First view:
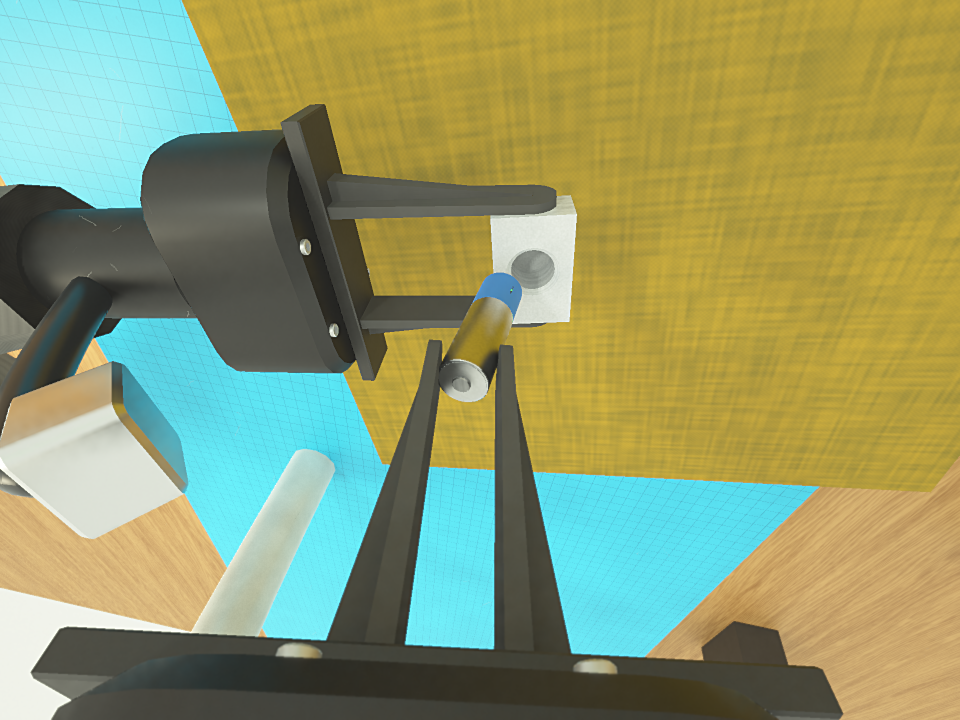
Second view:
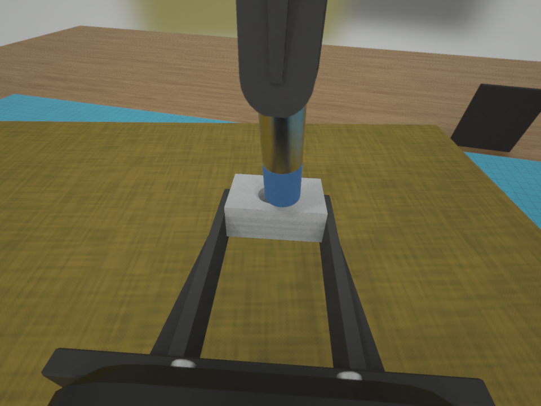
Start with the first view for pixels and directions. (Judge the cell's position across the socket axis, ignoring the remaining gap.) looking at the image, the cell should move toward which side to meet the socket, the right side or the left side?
the right side
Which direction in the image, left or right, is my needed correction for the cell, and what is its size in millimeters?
Right, 11.1 mm
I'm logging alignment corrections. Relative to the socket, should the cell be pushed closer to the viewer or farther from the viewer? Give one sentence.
It should be pushed closer to the viewer.
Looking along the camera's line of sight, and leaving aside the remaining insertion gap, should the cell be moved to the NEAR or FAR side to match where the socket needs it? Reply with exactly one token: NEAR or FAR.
NEAR
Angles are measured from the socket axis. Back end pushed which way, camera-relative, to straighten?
Away from the camera.
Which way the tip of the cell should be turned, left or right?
It should be turned to the left.
